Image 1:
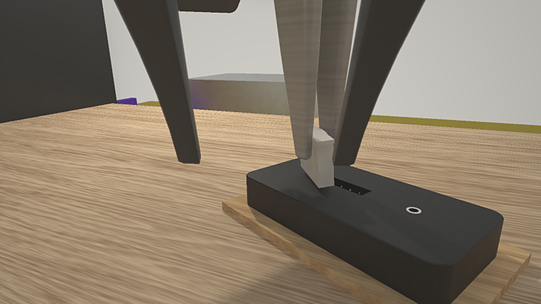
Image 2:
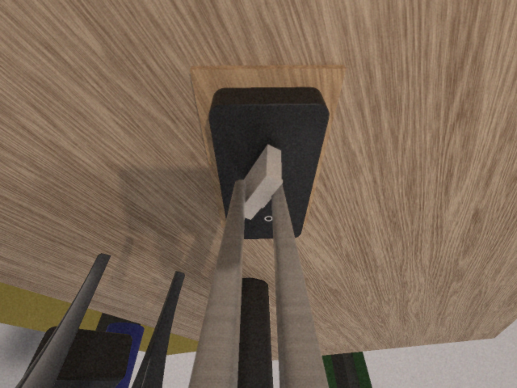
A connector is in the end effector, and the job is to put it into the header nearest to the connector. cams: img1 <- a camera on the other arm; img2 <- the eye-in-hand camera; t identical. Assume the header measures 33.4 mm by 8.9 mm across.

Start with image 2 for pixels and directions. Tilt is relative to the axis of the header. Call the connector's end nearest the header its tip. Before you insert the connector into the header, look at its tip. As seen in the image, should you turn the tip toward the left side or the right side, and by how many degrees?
The left side, 4 degrees
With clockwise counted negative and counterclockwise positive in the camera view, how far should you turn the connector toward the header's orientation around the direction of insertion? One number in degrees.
+28°
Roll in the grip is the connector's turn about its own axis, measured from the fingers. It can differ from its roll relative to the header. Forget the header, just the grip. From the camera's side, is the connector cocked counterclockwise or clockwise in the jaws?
clockwise
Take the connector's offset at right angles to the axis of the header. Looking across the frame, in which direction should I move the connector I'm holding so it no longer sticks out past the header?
To the right.
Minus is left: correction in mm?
6.0 mm
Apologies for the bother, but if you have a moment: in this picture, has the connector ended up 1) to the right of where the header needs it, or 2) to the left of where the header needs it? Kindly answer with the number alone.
2
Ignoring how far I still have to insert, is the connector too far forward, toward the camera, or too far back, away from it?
It's too far forward.
